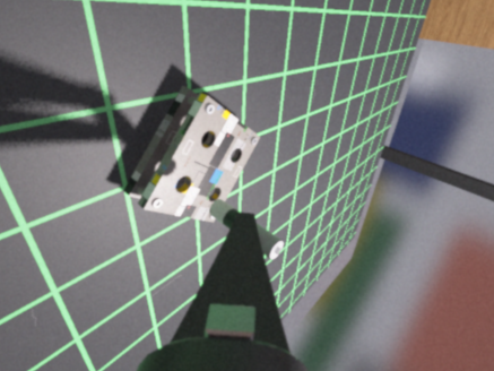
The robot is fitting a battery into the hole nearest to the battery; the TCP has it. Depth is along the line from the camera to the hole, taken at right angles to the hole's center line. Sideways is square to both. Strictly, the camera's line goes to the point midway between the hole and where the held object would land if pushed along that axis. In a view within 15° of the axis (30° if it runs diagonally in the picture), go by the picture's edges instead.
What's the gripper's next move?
It's lined up and straight, so push it straight in.
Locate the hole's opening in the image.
(183, 184)
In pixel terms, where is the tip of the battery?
(216, 207)
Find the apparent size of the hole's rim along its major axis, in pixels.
19 px
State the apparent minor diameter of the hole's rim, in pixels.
13 px
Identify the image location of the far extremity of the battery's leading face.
(220, 210)
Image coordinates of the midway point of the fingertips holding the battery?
(244, 226)
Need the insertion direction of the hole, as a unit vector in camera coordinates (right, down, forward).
[-0.76, -0.39, 0.53]
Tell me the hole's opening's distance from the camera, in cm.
18.2 cm
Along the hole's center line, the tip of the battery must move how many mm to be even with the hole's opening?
30.2 mm
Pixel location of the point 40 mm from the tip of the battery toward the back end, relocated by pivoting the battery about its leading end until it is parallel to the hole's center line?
(270, 245)
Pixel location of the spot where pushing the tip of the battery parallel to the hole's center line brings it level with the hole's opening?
(183, 184)
